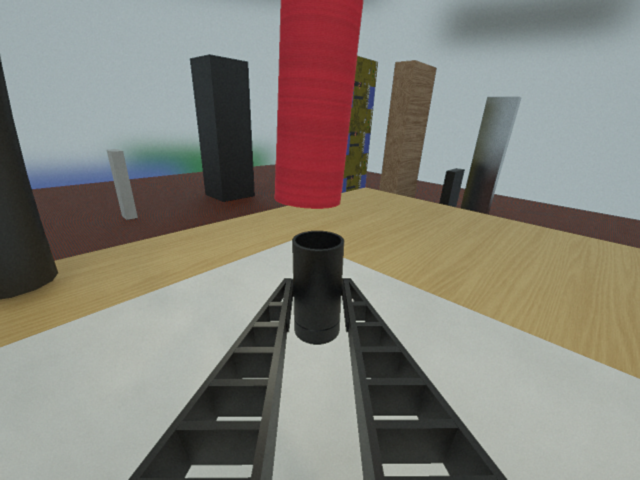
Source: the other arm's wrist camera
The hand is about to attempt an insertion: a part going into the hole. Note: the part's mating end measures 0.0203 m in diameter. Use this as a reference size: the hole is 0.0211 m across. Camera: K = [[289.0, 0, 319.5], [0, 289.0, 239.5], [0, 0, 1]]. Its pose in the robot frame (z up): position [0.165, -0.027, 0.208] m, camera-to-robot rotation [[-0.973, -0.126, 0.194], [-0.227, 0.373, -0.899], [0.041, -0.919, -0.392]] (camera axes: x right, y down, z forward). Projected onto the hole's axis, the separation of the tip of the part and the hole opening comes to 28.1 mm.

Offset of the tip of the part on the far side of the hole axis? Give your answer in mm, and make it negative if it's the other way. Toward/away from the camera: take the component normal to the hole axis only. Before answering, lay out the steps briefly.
Leading end at (307, 199), hole at (318, 239)
Gap along the axis ≈ 28.1 mm
Pushed straight in, it lands at (307, 278)
Its miss has a component of 38.3 px nearer to the camera
Scale that way ≈ 1.1 px/mm
Offset = 38.3 / 1.1 = 34.8 mm
So: -34.8

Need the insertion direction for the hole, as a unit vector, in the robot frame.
[-0.03, 0.00, -1.00]

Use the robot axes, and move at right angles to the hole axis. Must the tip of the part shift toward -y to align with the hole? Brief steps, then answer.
Move to the right ≈ 4.0 mm, along [-0.97, -0.24, 0.03]
Move further from the camera ≈ 35.0 mm, along [0.24, -0.97, -0.01]
y: 4.0 × -0.24 + 35.0 × -0.97 = -34.9 mm
So: yes

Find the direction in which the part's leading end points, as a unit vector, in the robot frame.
[0.04, 0.04, -1.00]

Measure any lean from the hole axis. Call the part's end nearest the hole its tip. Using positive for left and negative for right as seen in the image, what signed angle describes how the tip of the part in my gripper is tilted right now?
4°

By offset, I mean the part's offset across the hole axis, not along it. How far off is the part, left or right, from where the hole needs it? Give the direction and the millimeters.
4.0 mm left

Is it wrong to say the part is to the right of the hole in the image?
Yes

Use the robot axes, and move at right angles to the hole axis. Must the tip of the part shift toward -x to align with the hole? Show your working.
Move to the right ≈ 4.0 mm, along [-0.97, -0.24, 0.03]
Move further from the camera ≈ 35.0 mm, along [0.24, -0.97, -0.01]
x: 4.0 × -0.97 + 35.0 × 0.24 = 4.5 mm
So: no

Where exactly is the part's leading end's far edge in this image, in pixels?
(308, 192)

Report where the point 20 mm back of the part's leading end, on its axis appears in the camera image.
(312, 130)

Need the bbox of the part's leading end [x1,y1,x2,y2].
[274, 192, 340, 208]

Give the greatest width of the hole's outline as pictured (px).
46

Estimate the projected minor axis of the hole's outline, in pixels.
18

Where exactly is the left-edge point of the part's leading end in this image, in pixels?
(274, 197)

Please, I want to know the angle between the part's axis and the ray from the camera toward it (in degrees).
76

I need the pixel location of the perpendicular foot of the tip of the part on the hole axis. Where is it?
(319, 178)

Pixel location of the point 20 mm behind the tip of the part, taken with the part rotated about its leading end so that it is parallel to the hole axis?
(307, 130)
